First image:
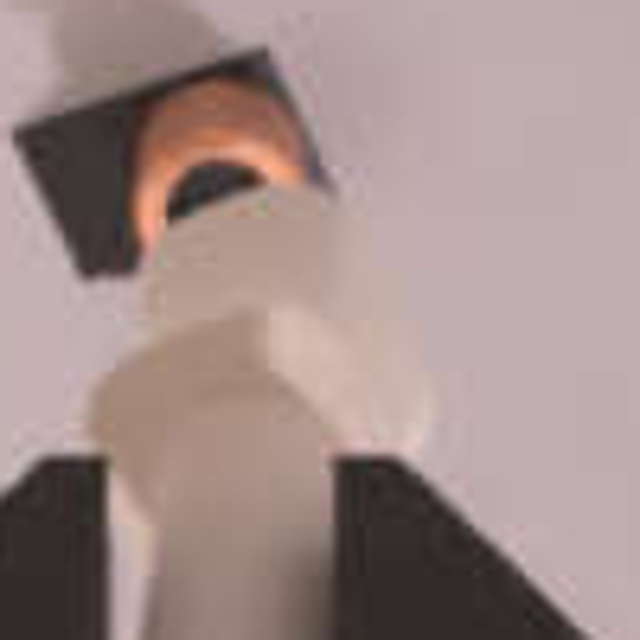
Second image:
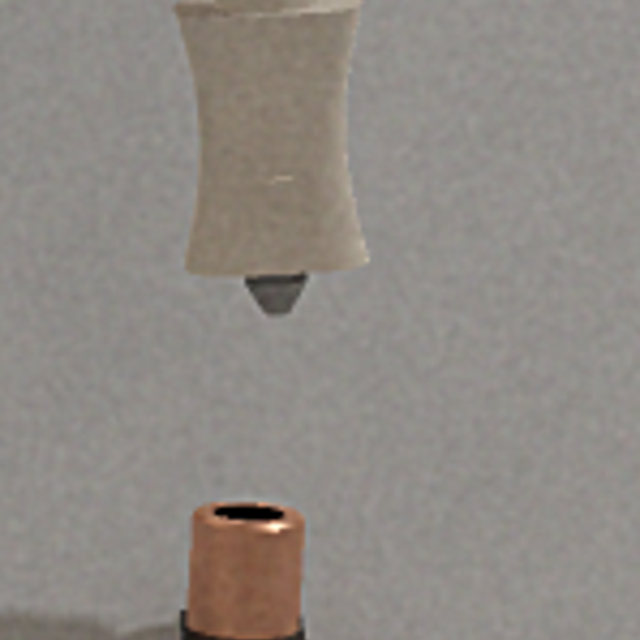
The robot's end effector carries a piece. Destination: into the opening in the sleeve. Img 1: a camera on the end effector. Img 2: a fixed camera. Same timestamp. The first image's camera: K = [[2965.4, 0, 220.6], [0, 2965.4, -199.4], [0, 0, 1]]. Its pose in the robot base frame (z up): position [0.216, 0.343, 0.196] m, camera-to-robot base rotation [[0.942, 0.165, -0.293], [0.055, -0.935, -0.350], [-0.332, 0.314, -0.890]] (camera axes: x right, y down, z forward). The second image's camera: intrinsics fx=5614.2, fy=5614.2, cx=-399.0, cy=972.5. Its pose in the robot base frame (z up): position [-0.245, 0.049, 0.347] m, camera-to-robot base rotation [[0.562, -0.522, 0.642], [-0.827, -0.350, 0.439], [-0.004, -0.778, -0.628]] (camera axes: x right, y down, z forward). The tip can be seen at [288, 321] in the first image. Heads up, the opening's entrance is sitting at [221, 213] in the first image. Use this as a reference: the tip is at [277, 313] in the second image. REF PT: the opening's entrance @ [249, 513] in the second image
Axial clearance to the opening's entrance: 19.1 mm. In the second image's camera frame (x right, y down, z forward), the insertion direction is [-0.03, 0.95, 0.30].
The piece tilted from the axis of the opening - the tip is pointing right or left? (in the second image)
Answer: Right

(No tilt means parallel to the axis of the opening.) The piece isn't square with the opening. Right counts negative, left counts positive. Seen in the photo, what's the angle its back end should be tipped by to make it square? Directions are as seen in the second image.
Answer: -5°

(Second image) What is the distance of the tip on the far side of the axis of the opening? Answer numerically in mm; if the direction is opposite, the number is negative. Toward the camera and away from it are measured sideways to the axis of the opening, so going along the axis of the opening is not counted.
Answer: 3.5

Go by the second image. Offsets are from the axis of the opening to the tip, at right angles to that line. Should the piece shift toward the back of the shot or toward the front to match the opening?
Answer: Toward the front
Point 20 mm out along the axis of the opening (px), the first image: [221, 324]
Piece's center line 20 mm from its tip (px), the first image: [271, 432]
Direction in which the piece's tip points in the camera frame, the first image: [0.07, -0.10, 0.99]
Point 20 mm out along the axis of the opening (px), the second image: [261, 310]
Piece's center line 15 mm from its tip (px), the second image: [272, 159]
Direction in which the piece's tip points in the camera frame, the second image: [0.07, 0.94, 0.32]
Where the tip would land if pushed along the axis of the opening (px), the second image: [265, 506]
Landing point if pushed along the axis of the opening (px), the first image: [281, 215]
